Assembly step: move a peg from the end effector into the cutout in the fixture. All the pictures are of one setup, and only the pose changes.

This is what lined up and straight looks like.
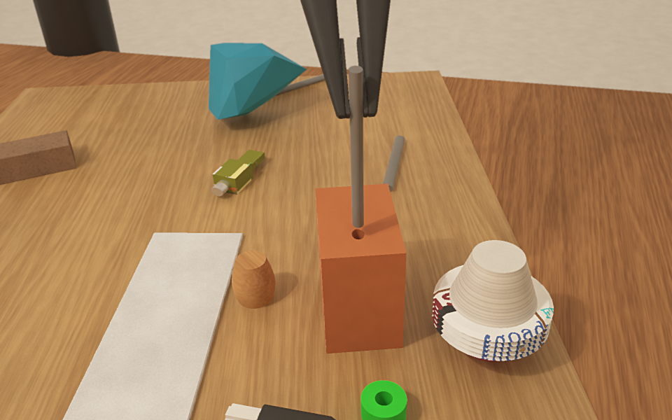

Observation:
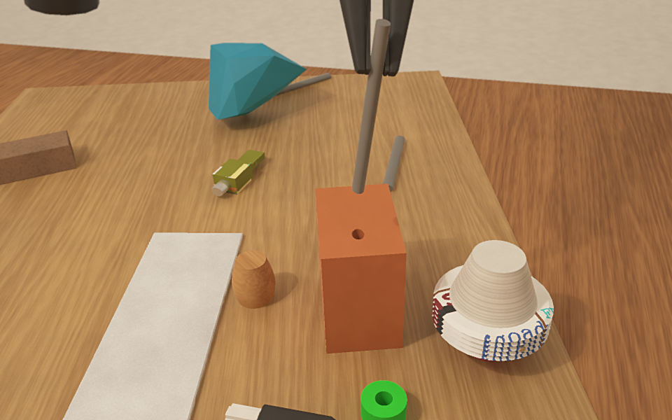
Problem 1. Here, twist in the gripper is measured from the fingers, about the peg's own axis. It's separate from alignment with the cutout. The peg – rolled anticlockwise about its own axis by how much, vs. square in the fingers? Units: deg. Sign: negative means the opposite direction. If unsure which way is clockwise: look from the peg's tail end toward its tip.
0

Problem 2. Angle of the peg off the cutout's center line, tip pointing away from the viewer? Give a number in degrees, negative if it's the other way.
1

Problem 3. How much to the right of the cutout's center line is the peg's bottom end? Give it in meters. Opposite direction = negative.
0.0002

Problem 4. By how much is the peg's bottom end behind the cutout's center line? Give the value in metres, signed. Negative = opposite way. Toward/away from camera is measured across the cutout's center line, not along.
-0.0025

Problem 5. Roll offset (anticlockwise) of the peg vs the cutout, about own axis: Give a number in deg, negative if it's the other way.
0

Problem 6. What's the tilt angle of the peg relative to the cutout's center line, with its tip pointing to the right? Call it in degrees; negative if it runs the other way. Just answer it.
-8
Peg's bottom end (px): (357, 188)
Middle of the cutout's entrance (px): (358, 234)
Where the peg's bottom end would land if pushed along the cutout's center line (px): (358, 237)
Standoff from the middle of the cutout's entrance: 0.0275 m

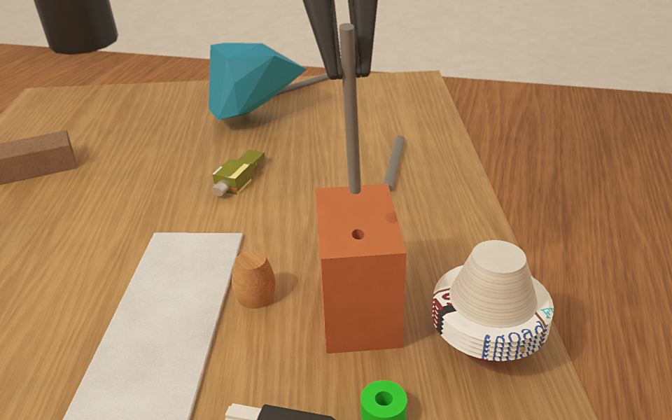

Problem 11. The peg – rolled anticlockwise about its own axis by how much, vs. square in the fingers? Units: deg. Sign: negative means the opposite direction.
5

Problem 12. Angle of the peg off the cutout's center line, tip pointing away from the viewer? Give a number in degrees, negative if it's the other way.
2

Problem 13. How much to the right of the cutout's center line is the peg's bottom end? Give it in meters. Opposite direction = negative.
-0.0012

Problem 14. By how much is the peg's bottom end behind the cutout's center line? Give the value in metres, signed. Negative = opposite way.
0.0015

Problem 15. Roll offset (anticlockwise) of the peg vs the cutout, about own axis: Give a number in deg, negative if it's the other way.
5

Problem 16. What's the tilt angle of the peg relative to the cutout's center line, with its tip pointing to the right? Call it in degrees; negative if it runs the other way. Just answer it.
2
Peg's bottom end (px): (354, 189)
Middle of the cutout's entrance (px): (358, 234)
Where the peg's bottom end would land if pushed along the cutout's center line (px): (355, 232)
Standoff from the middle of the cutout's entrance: 0.0249 m

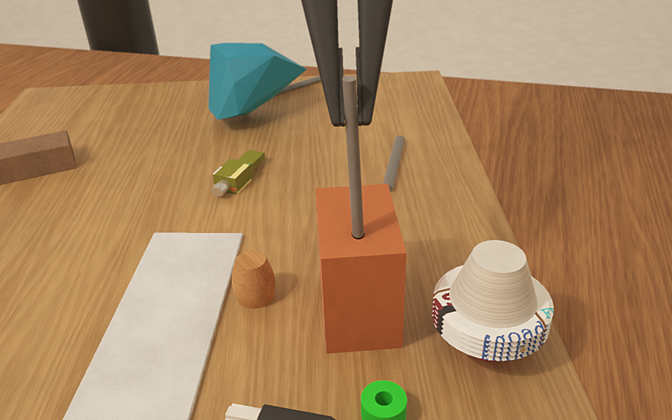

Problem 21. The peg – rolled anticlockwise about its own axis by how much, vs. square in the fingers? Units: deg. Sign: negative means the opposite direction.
5

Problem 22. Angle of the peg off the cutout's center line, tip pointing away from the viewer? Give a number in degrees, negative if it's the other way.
-5

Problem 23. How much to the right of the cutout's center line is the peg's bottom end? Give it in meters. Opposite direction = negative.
0.0000

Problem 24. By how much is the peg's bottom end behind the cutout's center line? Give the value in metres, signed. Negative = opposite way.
0.0000

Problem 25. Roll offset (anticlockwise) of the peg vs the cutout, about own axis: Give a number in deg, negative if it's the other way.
0

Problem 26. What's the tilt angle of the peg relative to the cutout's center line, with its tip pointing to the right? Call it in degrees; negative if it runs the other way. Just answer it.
2
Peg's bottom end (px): (358, 233)
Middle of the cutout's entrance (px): (358, 234)
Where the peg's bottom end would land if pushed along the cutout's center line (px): (358, 234)
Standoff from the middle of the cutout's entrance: 0.0005 m

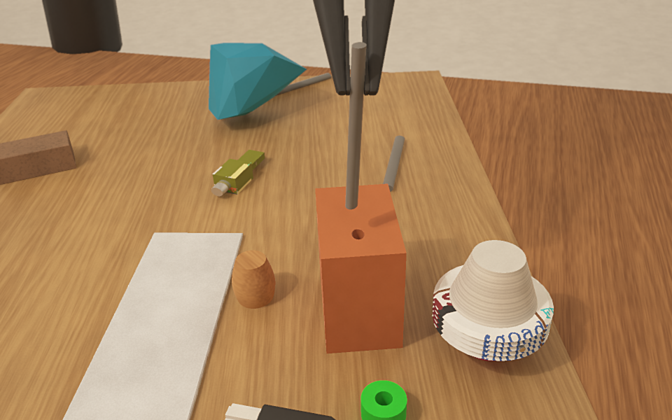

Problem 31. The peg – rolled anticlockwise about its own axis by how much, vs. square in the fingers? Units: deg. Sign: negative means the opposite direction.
-20

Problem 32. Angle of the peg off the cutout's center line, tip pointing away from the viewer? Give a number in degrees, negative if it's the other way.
-1

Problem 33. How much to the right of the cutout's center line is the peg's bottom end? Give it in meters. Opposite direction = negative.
-0.0029

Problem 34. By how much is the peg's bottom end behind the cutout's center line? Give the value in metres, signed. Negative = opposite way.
0.0024

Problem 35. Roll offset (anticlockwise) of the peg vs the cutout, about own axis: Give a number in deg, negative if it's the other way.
-22

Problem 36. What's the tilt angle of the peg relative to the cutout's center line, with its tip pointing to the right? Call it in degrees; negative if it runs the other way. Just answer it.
-3
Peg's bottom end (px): (351, 204)
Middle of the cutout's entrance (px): (358, 234)
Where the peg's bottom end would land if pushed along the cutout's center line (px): (352, 231)
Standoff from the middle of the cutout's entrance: 0.0155 m

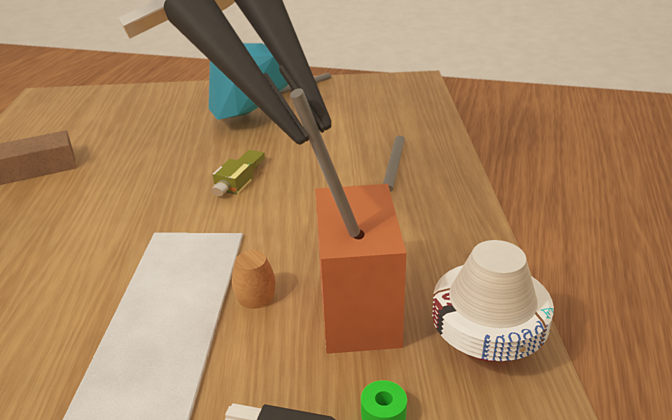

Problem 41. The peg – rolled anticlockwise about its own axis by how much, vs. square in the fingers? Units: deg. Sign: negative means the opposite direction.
-22

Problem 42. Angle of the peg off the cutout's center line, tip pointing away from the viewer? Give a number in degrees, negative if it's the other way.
2

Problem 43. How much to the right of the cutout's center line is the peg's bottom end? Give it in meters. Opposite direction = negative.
-0.0019

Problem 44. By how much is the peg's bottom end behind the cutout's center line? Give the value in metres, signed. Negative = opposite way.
0.0002

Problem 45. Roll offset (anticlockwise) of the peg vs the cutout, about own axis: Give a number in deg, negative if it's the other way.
0

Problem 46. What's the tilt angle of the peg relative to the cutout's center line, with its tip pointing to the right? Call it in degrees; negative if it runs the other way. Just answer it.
17
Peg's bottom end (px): (354, 231)
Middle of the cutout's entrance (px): (358, 234)
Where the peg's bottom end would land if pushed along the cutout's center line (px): (354, 233)
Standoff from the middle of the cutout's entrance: 0.0013 m

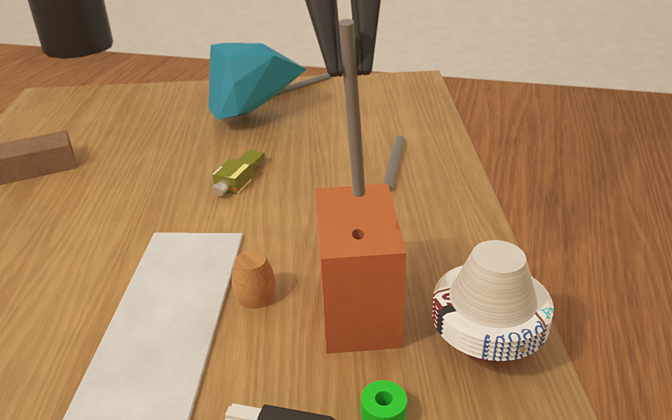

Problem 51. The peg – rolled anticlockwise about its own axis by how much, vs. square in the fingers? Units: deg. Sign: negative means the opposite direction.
0

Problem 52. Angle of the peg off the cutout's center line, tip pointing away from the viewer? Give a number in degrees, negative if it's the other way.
0

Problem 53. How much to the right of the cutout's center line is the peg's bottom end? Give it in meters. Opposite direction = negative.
0.0007

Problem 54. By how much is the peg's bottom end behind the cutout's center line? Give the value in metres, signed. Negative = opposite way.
-0.0065

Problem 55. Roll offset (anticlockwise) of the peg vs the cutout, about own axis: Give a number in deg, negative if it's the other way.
0

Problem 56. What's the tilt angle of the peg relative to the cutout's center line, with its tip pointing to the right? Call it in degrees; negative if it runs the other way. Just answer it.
3
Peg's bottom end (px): (359, 192)
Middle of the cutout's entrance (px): (358, 234)
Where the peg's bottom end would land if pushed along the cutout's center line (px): (359, 242)
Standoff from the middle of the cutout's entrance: 0.0283 m

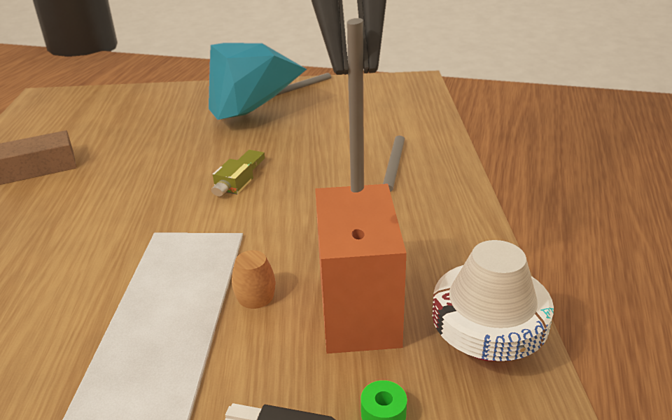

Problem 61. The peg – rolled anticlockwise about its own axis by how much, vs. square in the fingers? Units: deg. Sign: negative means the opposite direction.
-30

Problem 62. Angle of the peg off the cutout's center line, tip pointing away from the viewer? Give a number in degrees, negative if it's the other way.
0

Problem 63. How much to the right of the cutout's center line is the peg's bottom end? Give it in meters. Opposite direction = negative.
0.0000

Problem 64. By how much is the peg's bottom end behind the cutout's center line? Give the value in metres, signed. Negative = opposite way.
0.0000

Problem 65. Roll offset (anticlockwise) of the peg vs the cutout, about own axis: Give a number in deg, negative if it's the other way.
-30

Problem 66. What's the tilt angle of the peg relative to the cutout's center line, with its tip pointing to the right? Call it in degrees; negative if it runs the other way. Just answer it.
0
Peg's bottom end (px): (357, 187)
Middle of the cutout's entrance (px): (358, 234)
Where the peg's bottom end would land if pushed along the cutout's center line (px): (358, 234)
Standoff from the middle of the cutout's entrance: 0.0264 m
